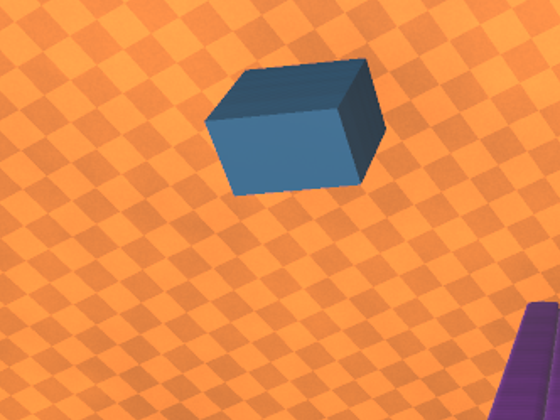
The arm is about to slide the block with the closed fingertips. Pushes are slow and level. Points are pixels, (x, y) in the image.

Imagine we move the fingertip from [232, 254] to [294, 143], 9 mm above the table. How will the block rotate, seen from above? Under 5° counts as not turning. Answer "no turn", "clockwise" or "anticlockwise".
clockwise
